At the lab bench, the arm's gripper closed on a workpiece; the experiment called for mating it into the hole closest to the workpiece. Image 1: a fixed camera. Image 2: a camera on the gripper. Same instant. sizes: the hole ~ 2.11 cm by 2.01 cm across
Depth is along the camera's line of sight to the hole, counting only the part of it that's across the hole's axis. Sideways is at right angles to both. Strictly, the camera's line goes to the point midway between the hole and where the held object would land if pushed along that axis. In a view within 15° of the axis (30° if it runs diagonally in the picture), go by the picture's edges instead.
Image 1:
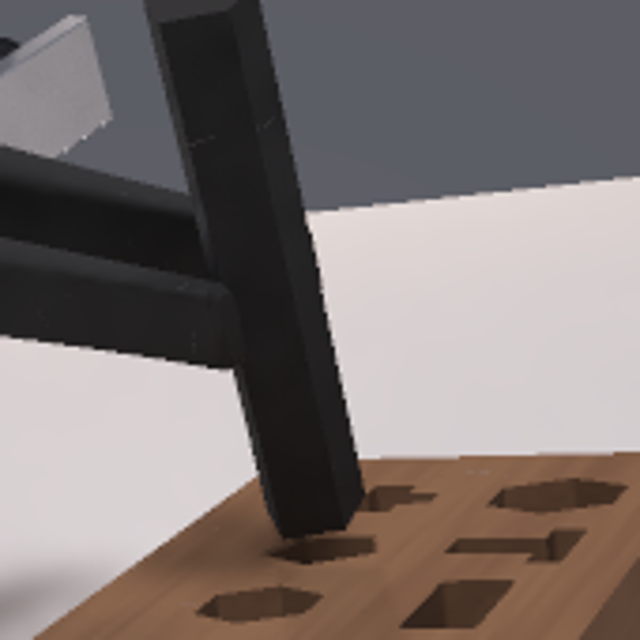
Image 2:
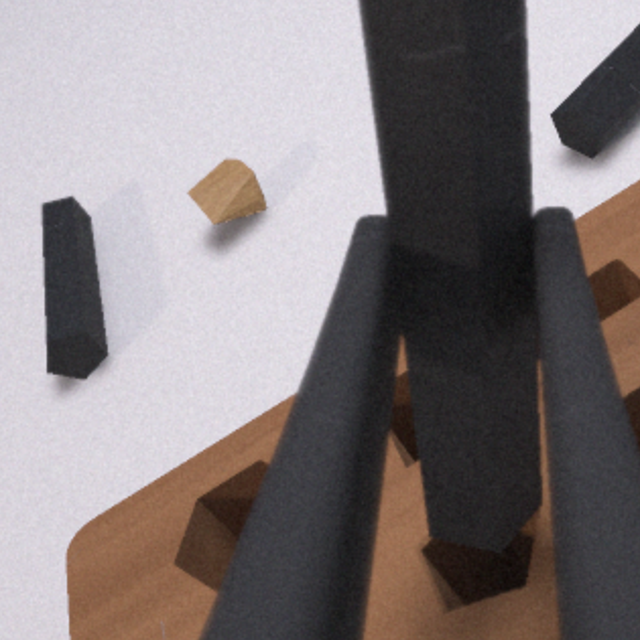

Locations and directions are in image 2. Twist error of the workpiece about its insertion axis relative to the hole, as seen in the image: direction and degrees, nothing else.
clockwise 23°
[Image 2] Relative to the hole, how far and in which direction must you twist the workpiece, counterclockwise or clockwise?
Twist it 23° counterclockwise.
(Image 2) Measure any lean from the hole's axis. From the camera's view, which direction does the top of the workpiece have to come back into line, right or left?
Left
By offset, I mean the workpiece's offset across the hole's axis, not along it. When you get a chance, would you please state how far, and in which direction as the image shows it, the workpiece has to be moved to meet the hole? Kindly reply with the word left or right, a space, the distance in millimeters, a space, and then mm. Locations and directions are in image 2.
left 4 mm
